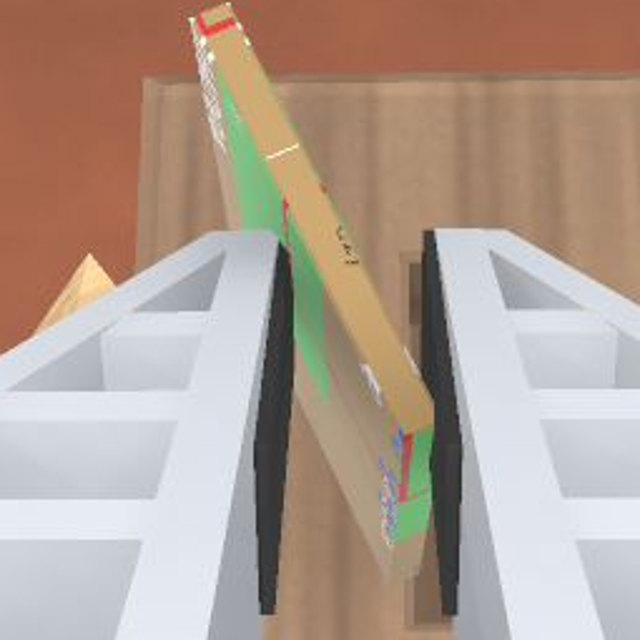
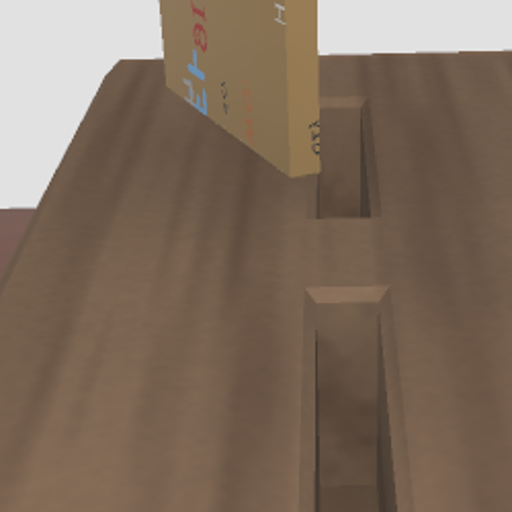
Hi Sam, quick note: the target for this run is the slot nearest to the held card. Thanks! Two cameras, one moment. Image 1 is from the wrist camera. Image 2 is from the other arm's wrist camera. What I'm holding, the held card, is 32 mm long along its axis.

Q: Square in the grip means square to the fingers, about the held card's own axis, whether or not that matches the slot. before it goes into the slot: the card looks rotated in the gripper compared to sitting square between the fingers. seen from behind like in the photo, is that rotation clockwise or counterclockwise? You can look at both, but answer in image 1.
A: counterclockwise

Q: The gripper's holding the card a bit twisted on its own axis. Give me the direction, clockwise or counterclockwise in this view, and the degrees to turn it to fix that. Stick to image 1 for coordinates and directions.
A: Clockwise, 25.0°

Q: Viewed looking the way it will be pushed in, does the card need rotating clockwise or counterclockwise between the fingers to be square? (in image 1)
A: clockwise

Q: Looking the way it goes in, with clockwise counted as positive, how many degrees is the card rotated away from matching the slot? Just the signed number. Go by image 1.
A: -25.0

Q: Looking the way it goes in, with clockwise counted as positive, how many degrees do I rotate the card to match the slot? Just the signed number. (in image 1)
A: +25.0

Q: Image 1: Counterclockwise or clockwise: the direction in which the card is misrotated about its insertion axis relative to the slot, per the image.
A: counterclockwise

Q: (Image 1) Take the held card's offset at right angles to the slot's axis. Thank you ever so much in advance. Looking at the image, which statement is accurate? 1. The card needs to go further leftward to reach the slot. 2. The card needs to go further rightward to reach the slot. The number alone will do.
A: 2

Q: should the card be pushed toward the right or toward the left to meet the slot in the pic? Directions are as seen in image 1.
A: toward the right
